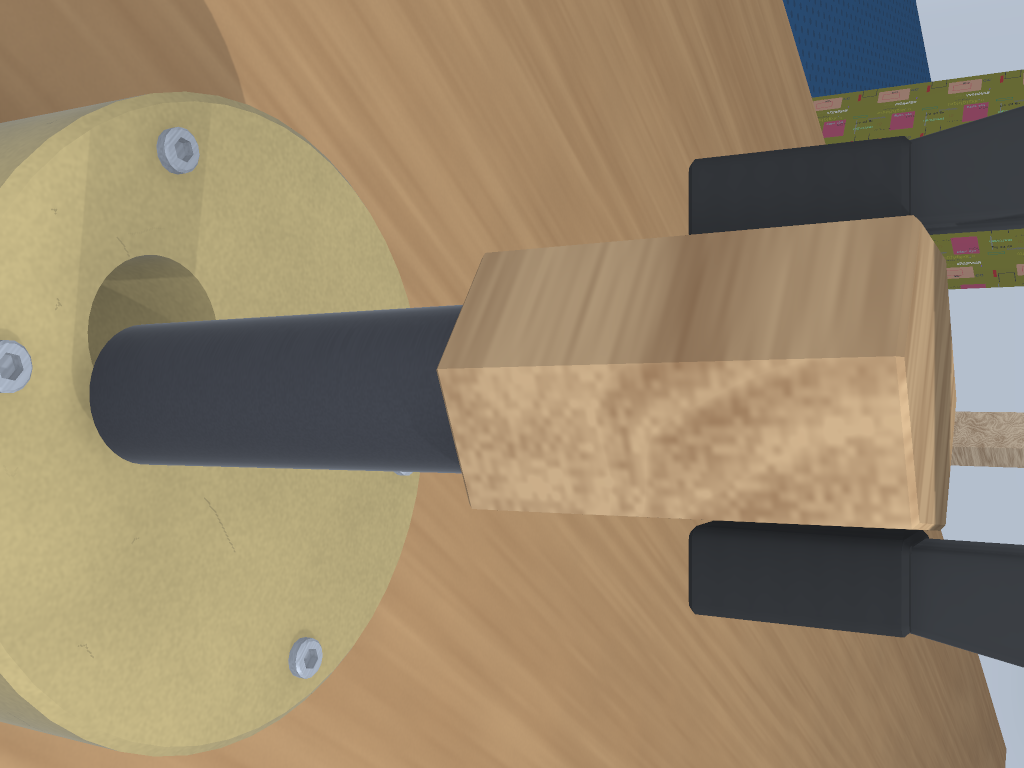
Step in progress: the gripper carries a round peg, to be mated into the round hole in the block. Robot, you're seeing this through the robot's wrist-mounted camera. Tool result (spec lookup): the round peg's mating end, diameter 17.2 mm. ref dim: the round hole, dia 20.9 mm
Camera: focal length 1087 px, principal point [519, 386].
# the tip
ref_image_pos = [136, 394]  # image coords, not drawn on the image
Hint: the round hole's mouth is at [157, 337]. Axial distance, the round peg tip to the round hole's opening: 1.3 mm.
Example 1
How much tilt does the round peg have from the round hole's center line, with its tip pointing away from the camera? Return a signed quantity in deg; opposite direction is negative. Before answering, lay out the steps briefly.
If it were straight, the round peg would be seen about 40° from end-on
It's seen about 41° from end-on
Its tail end leans 41 - 40 = 1° further from the camera, so its tip points nearer to the camera
=> -1
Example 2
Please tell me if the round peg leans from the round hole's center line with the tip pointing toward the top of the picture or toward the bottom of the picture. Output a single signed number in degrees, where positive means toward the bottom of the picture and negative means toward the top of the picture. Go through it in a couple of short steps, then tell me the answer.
Tip at [136, 394]
50 mm back along its center line: [483, 388]
If it were straight, that would be at [478, 396]
The difference has a component of 7.4 px toward the top of the picture
At about 9.94 px/mm, that's 7.4 / 9.94 = 0.7 mm
Its tail end leans asin(0.7 / 50) = 1° that way, so its tip points toward the bottom of the picture
=> 1
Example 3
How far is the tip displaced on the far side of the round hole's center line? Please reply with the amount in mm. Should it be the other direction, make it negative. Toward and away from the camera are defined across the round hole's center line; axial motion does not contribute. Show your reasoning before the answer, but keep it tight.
Tip at [136, 394], round hole at [157, 337]
Gap along the axis ≈ 1.3 mm
Pushed straight in, it lands at [129, 394]
Its miss has a component of 29.3 px nearer to the camera
Scale that way ≈ 6.39 px/mm
Offset = 29.3 / 6.39 = 4.6 mm
=> -4.6
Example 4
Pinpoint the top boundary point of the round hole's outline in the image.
[155, 255]
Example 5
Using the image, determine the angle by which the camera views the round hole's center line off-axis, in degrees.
41°
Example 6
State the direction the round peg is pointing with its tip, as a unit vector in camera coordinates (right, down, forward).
[-0.87, 0.02, 0.49]
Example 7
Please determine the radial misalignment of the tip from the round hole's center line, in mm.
8.5 mm
